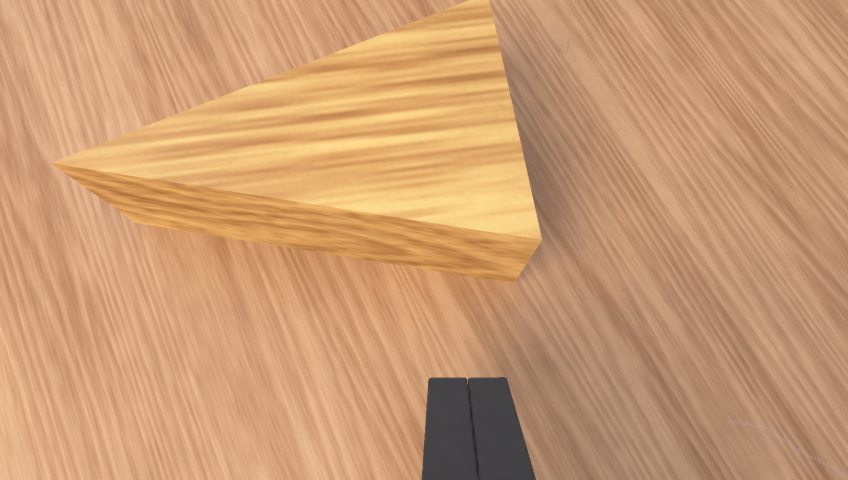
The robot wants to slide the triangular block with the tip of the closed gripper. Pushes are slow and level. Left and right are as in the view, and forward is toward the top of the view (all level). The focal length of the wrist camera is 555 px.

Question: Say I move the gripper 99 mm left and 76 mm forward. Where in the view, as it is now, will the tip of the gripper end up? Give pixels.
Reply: (84, 108)

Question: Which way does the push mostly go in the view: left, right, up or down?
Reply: left

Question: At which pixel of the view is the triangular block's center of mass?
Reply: (370, 162)

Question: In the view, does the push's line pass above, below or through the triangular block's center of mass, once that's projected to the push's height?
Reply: Below it

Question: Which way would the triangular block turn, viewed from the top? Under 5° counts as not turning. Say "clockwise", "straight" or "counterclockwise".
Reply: clockwise
